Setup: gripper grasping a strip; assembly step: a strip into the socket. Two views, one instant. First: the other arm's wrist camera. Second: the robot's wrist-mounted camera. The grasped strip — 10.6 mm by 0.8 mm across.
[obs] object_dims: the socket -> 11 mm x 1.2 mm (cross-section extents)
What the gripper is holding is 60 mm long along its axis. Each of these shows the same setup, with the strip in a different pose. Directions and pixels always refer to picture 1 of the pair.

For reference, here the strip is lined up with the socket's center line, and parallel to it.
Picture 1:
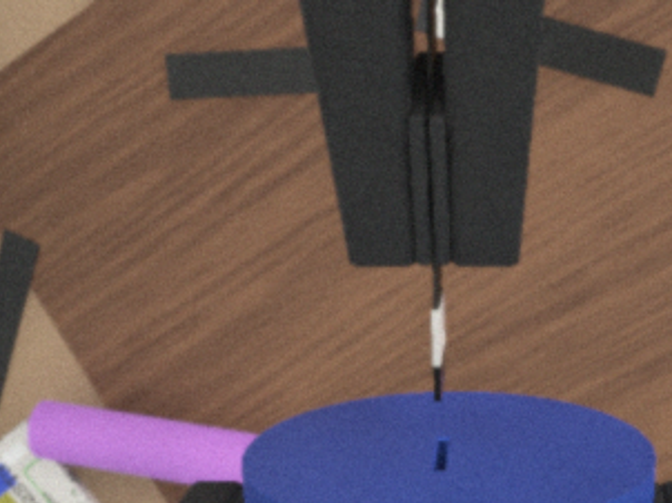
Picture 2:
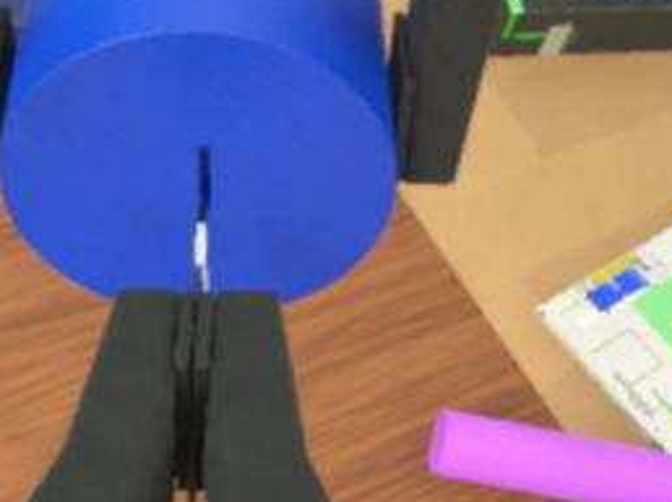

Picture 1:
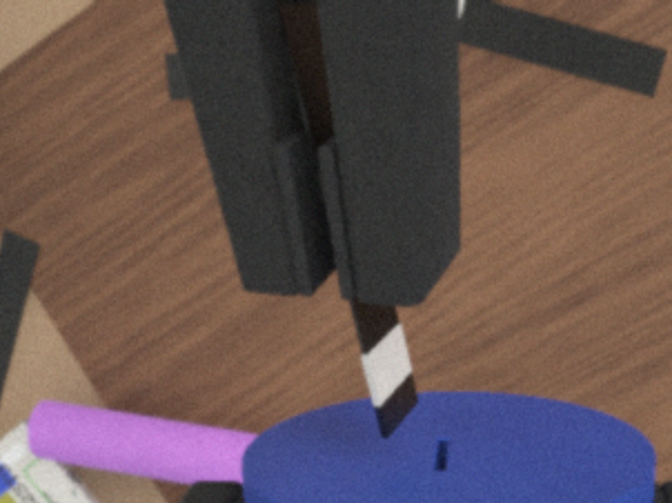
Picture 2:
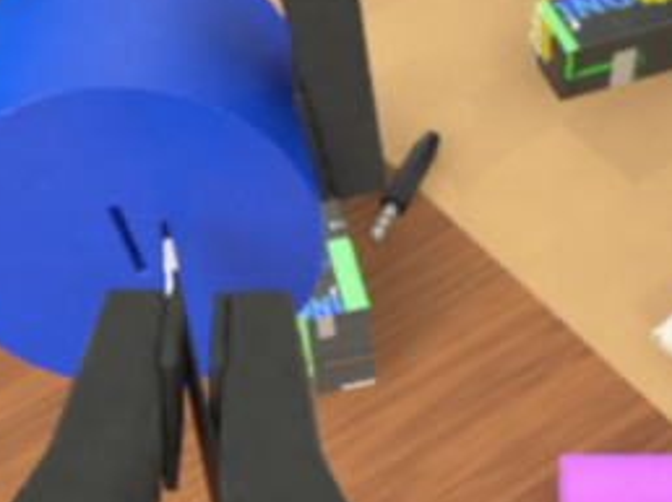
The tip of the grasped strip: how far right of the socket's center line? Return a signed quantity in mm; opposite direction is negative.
-4.6

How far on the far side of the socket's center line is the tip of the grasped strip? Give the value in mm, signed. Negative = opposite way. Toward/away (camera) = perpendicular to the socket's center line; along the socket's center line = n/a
+1.0

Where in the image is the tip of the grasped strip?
[401, 419]

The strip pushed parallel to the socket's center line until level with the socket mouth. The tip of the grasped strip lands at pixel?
[402, 451]

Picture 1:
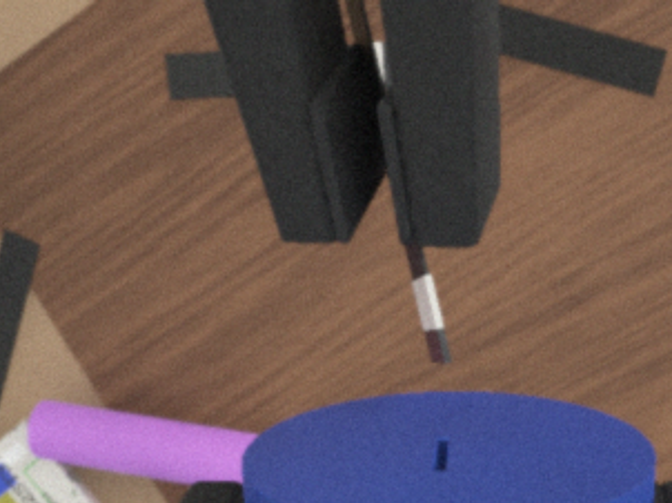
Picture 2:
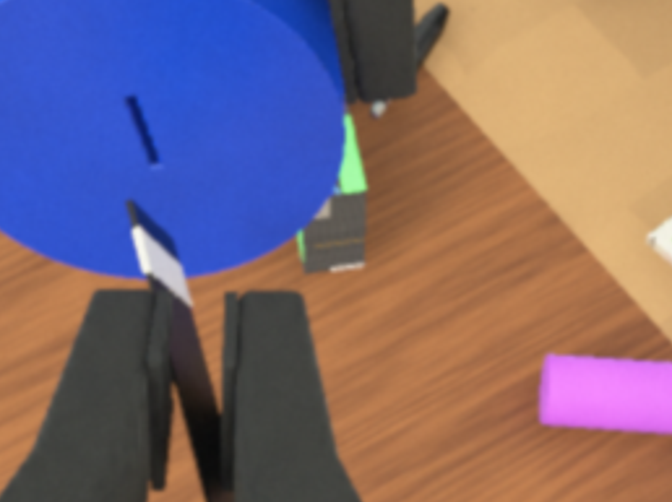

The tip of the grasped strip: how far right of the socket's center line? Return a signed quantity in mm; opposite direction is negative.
+0.2

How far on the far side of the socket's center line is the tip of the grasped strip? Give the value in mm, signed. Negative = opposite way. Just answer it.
+4.7

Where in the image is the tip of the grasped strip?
[441, 362]

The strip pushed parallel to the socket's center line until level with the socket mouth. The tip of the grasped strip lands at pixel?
[443, 440]

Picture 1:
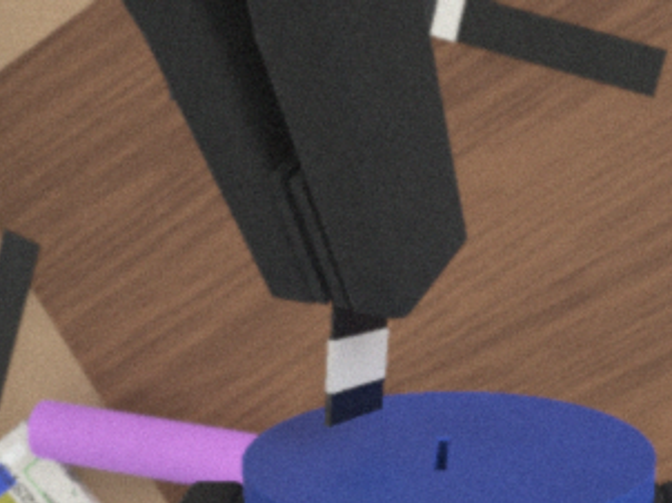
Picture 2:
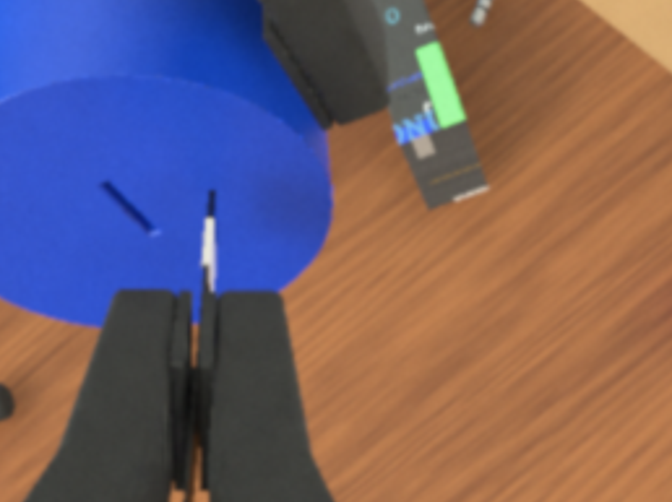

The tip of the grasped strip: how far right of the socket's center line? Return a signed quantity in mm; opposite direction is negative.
-10.1

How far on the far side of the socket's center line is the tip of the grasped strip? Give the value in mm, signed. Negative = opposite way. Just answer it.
+3.0

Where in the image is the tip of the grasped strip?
[354, 416]

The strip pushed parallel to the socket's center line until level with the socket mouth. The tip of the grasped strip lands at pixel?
[356, 447]

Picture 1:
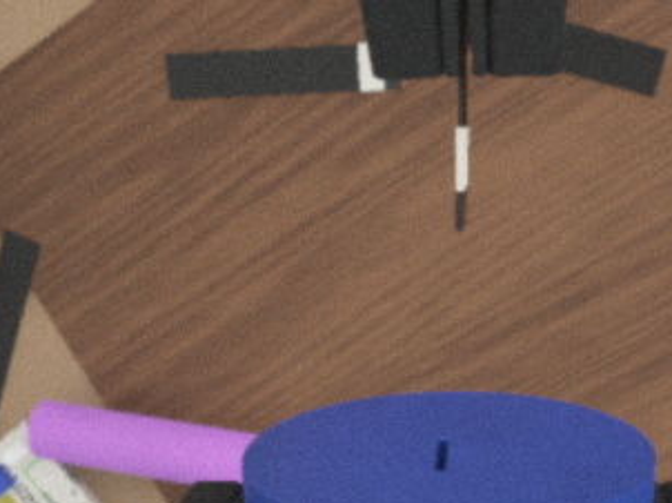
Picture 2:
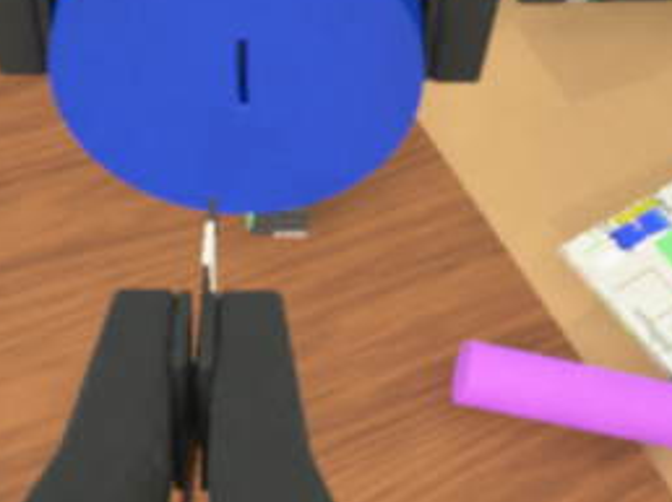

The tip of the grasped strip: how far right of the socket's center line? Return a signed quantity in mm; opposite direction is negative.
+2.7

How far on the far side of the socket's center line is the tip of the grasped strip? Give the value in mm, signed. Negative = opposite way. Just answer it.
+0.2

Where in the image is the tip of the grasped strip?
[461, 225]

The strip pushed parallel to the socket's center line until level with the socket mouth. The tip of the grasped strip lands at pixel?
[463, 452]

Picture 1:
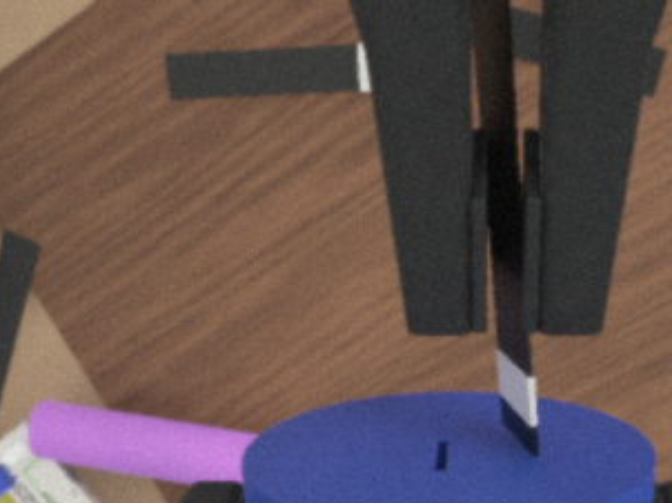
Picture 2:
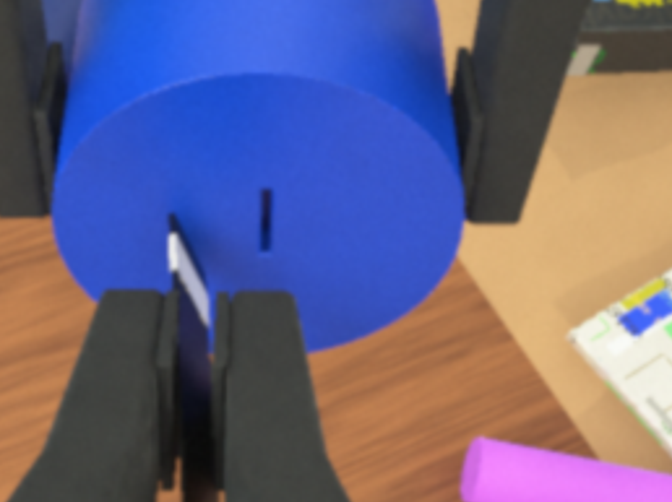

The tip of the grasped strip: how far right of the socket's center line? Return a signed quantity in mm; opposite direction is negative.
+9.5

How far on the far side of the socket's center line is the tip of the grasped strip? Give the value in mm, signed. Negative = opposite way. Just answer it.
+3.1

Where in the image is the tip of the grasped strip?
[520, 438]

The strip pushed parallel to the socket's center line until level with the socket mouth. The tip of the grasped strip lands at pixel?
[520, 444]
